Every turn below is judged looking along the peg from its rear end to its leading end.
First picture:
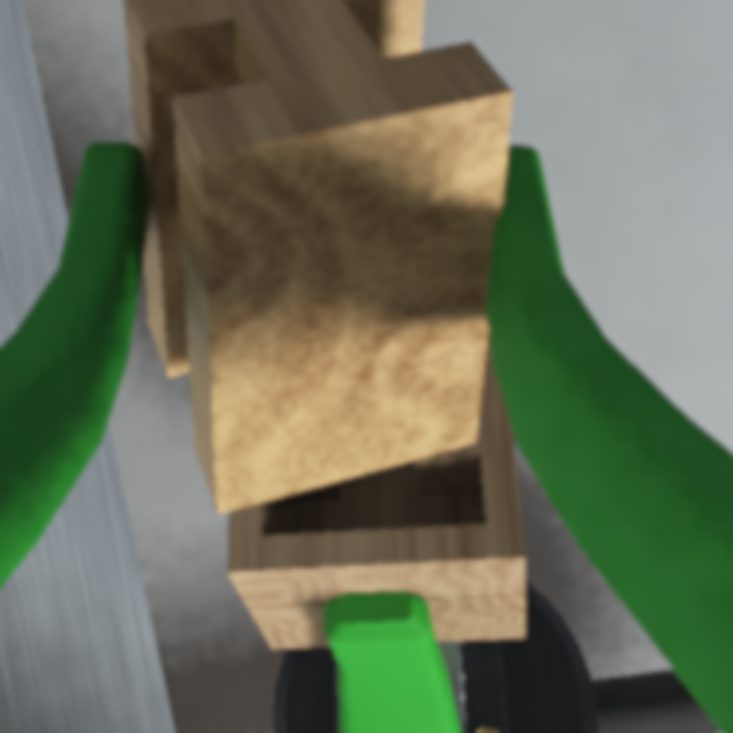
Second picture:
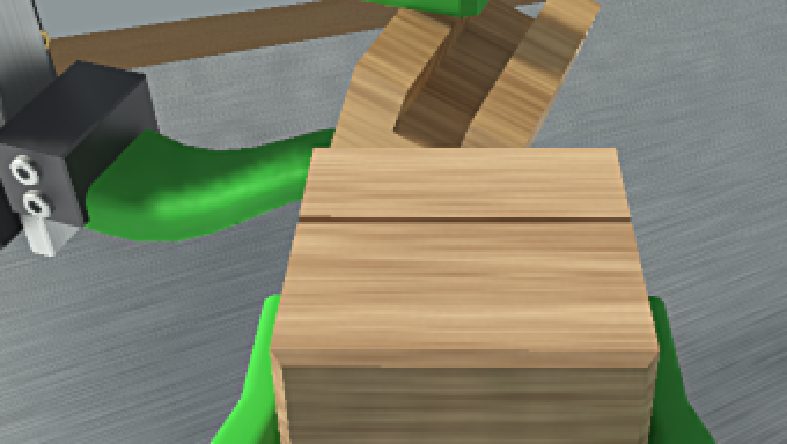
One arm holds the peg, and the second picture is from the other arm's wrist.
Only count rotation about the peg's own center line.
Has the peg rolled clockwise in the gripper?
no

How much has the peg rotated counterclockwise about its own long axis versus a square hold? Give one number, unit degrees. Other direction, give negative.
20

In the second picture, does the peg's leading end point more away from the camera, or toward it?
toward
